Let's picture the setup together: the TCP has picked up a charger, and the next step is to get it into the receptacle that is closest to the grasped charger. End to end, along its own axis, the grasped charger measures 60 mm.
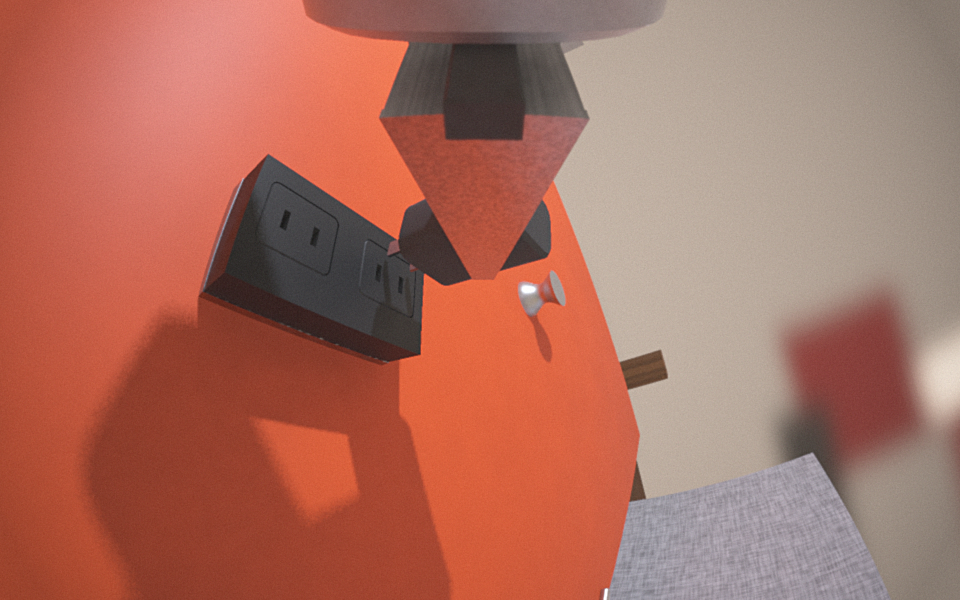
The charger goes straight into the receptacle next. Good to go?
Not yet. Tilt the charger's back end 5° farther from the camera, pivoting on its tip. Twist it 4° counterclockwise, as seen from its back end. Shift the charger 0.006 m down in the image and 0.007 m closer to the camera. Then slide it straight in.
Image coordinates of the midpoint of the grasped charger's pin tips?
(400, 257)
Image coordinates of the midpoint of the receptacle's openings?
(389, 279)
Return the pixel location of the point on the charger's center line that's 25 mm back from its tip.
(447, 239)
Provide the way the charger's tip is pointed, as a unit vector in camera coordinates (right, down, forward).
[-0.81, 0.20, 0.55]
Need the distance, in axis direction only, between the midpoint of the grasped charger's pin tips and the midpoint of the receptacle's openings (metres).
0.004 m
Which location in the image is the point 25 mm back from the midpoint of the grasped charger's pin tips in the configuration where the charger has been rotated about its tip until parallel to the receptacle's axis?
(449, 237)
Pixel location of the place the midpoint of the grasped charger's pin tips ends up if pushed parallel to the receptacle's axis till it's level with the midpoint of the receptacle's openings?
(394, 260)
